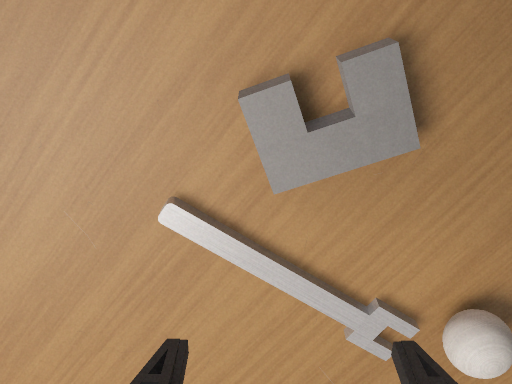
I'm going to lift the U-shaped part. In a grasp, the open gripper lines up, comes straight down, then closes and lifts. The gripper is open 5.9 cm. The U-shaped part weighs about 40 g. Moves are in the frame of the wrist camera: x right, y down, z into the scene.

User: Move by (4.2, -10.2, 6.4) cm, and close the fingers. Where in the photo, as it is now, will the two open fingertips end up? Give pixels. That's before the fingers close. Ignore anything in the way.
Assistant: (307, 59) and (443, 60)

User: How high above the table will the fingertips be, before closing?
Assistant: 0.7 cm

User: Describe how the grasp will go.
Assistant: It's held firmly, and lifts cleanly.
